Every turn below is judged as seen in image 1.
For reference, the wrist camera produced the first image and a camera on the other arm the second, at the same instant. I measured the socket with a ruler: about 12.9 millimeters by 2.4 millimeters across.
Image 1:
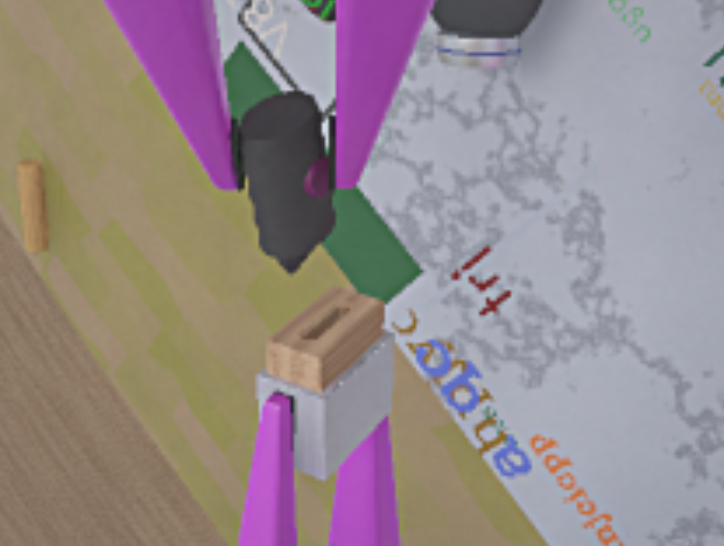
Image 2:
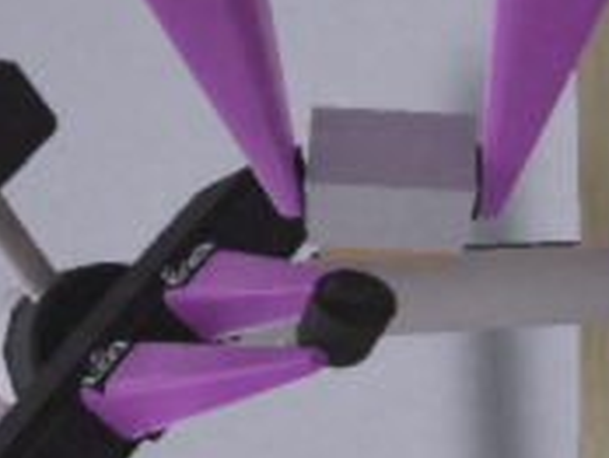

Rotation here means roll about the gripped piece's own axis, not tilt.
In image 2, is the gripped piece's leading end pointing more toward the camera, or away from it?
Toward

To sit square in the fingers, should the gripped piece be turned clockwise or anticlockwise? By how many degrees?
28° anticlockwise

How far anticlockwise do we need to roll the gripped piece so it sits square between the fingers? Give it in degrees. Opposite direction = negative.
+28
